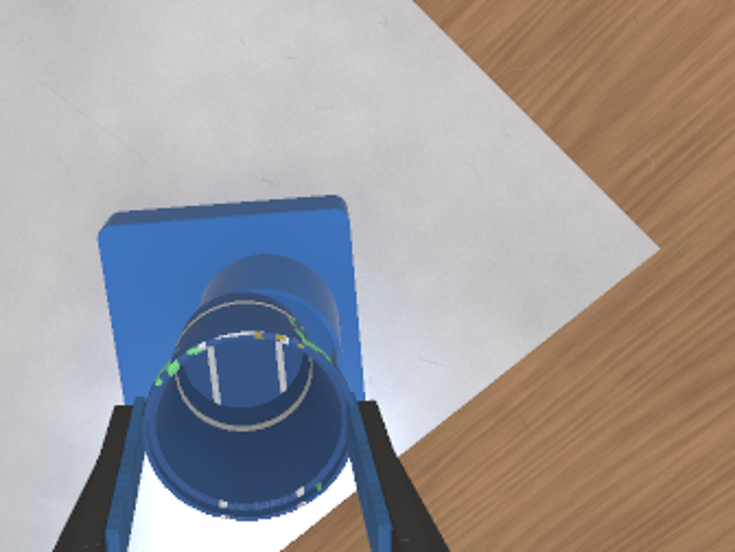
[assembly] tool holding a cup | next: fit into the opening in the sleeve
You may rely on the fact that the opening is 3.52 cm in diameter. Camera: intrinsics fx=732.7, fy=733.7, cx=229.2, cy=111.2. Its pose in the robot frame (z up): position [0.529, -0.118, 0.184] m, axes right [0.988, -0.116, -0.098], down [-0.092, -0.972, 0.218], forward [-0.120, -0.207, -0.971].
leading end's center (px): (242, 351)
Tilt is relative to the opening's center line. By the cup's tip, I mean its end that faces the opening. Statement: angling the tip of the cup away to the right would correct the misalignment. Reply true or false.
true
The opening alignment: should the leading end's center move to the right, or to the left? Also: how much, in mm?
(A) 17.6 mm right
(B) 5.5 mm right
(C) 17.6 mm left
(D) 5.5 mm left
B
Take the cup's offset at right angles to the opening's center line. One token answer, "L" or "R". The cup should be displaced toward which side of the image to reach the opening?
R
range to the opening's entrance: 18.8 cm
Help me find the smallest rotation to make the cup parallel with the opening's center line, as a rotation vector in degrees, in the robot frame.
[-1, -8, 0]
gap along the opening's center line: 4.2 mm
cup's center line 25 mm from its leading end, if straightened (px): (232, 417)
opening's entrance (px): (264, 360)
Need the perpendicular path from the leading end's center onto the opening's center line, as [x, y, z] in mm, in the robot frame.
[4.5, -5.1, 0.0]
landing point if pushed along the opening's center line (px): (243, 342)
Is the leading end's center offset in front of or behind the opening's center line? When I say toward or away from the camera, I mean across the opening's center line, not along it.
in front
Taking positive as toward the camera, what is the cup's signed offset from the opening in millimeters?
+4.0 mm
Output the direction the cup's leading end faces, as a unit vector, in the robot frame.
[-0.13, 0.01, -0.99]
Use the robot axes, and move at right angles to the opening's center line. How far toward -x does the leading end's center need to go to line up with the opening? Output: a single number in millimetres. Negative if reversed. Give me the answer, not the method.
-4.5
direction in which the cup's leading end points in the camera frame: [-0.04, -0.22, 0.98]
